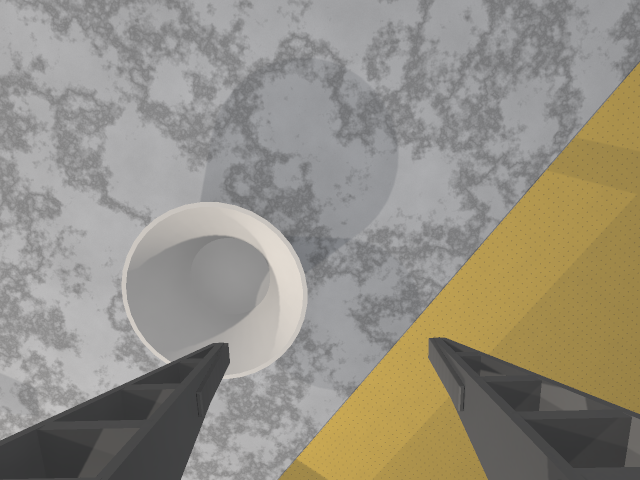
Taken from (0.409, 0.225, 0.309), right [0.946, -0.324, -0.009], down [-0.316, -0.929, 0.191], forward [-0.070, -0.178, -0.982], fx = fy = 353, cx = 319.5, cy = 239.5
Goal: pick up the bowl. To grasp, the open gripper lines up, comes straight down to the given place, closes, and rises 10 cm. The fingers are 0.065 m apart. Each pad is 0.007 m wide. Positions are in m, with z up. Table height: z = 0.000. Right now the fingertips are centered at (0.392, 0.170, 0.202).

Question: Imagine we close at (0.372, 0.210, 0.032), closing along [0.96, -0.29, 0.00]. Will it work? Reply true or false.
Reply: false
